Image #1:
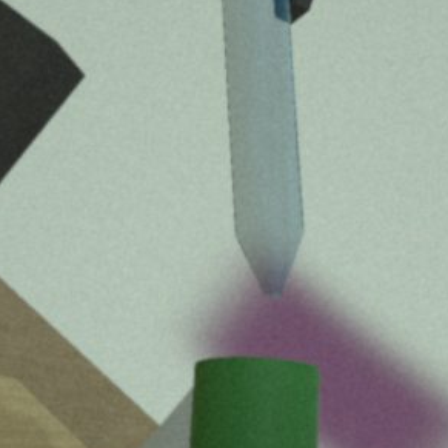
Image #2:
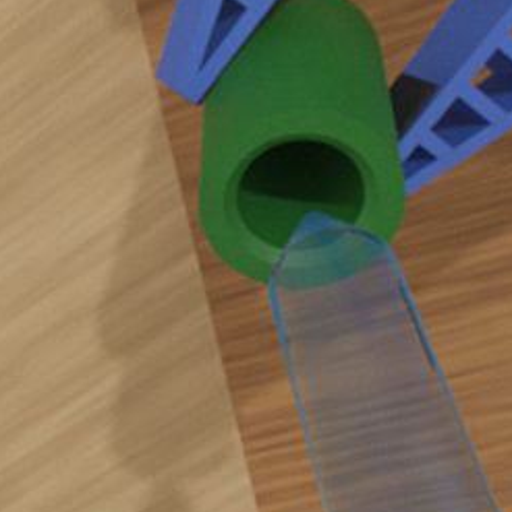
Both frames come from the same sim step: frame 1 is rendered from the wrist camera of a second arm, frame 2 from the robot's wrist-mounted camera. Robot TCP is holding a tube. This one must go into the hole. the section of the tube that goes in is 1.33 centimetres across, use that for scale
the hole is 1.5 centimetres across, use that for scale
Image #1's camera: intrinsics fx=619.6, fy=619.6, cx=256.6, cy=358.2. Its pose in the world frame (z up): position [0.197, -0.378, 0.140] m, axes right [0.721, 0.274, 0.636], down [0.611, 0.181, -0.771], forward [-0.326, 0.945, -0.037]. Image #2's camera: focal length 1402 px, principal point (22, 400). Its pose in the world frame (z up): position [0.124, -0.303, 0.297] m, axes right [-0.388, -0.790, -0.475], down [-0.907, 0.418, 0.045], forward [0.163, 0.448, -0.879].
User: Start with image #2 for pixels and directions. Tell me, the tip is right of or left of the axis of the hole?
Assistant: right
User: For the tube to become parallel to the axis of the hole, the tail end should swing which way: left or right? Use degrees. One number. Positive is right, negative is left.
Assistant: -7
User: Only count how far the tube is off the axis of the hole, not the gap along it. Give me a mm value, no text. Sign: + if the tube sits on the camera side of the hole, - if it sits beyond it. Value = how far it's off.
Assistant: 5
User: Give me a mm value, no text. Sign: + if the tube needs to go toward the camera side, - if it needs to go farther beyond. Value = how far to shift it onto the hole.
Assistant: -5
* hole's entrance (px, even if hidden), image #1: (257, 368)
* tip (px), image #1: (273, 295)
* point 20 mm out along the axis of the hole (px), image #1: (262, 268)
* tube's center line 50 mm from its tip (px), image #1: (258, 46)
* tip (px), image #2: (313, 225)
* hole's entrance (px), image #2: (300, 202)
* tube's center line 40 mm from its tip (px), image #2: (392, 460)
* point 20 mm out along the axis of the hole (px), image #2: (305, 294)
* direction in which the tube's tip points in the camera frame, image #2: [0.00, -0.61, 0.80]
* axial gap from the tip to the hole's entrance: 13 mm
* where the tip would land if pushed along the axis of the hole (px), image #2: (309, 167)
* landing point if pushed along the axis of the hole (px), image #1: (270, 365)
